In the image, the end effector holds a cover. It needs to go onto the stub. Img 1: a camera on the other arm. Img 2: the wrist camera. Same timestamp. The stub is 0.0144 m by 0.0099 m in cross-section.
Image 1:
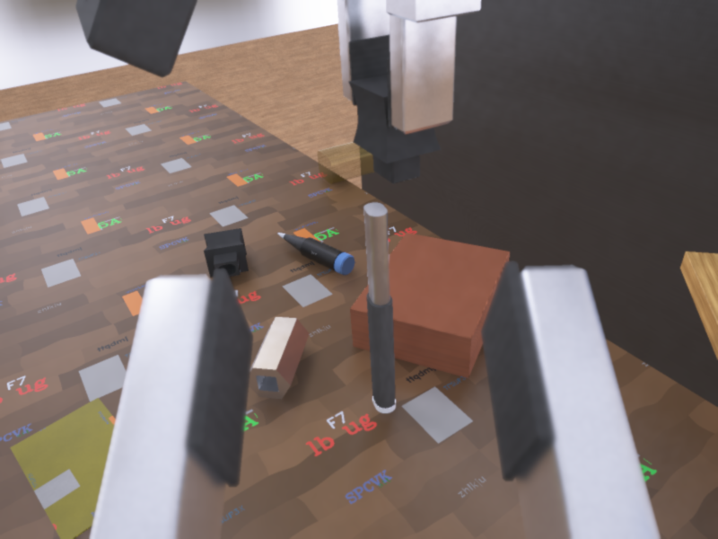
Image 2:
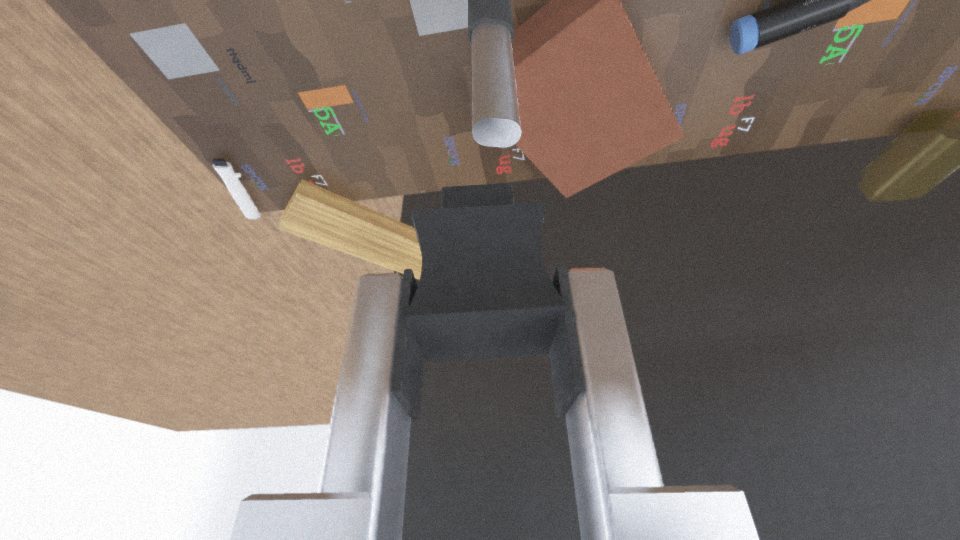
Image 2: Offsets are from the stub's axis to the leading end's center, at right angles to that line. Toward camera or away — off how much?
8 mm away from the camera.
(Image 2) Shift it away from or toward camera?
Toward
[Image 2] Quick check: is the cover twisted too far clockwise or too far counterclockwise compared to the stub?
counterclockwise
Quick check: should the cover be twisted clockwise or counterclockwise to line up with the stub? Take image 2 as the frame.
clockwise
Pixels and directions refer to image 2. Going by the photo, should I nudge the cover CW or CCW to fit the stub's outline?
Nudge it 8° CW.
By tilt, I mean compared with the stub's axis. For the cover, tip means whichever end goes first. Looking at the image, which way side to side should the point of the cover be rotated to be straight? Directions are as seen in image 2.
Right
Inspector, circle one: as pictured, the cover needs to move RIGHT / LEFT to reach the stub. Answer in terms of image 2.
Right
